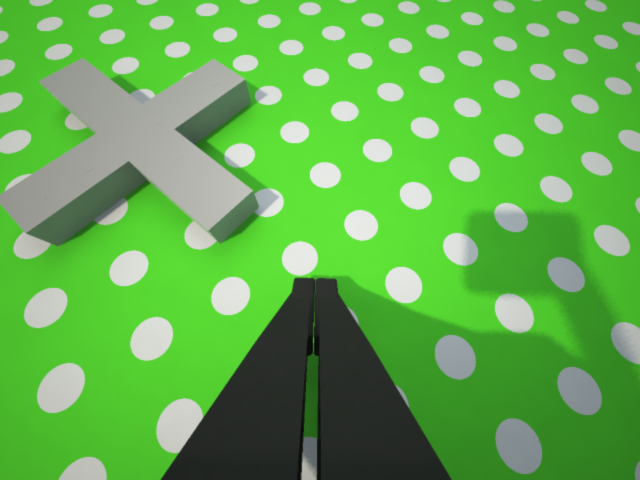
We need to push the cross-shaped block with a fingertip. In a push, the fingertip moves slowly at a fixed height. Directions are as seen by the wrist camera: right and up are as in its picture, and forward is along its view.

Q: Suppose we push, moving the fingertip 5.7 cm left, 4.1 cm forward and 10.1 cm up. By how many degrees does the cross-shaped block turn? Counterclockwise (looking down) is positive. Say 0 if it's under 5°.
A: 47

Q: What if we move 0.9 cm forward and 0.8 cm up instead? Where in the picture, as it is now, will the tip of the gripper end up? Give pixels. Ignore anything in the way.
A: [315, 263]
